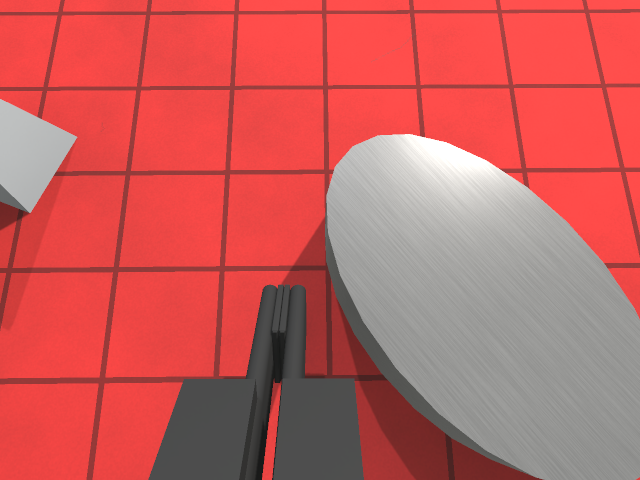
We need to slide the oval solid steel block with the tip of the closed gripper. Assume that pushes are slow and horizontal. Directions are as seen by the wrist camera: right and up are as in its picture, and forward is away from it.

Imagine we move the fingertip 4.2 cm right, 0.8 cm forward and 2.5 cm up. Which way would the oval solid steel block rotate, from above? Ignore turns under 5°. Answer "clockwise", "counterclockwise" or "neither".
clockwise
